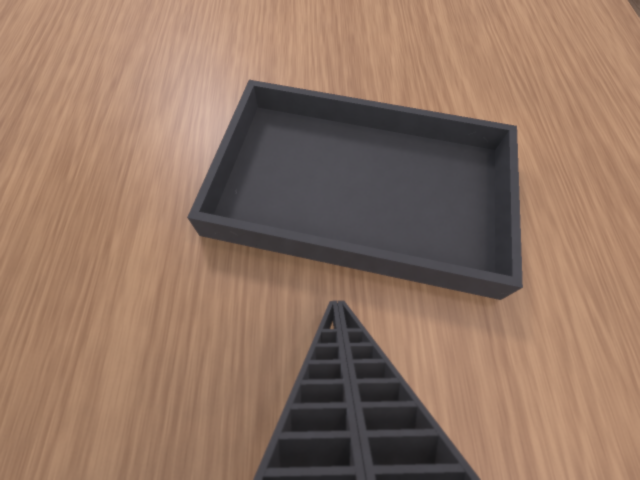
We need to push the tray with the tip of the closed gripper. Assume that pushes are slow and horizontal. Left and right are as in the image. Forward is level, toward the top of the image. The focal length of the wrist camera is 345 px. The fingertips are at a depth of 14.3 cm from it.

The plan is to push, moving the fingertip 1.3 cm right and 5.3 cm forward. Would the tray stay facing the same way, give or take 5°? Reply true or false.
true
